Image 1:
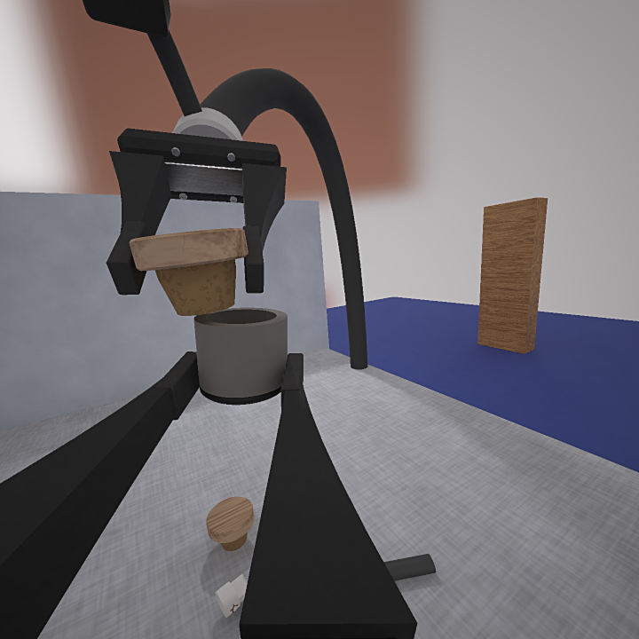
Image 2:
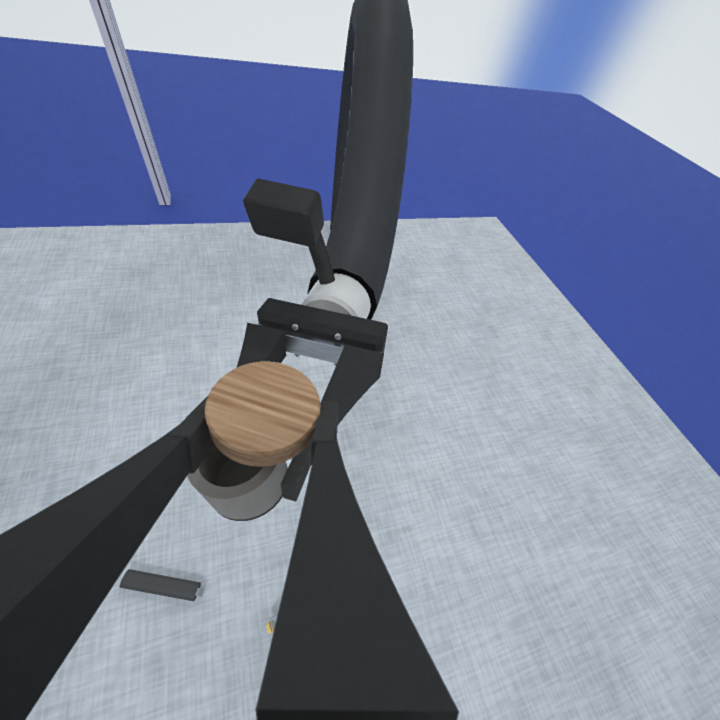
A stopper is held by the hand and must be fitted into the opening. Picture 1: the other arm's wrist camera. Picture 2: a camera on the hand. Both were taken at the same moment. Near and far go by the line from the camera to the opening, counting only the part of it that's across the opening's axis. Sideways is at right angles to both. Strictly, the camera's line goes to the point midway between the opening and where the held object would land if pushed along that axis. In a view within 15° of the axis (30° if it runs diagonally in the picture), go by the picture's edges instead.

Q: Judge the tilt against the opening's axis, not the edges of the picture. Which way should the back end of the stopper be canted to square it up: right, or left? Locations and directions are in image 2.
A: It should be canted left.
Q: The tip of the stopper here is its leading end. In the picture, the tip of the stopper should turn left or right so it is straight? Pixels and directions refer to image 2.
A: right
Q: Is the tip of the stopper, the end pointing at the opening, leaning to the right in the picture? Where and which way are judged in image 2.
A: No
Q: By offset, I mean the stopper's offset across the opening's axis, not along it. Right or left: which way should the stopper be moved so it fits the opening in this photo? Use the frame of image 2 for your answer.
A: left
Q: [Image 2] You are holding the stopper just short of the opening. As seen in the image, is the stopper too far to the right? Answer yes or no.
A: Yes
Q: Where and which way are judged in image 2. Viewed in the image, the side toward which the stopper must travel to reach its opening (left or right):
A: Left
